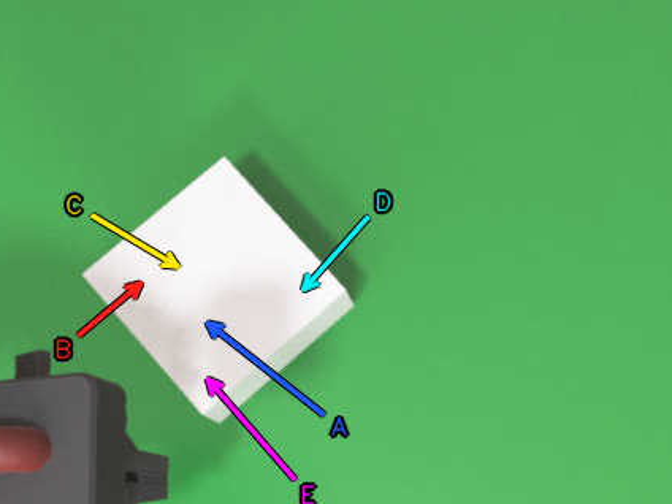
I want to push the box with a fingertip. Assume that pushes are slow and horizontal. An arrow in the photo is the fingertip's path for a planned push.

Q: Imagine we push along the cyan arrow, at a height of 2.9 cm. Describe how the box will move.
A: It slides, and turns clockwise by about 20° (seen from above).
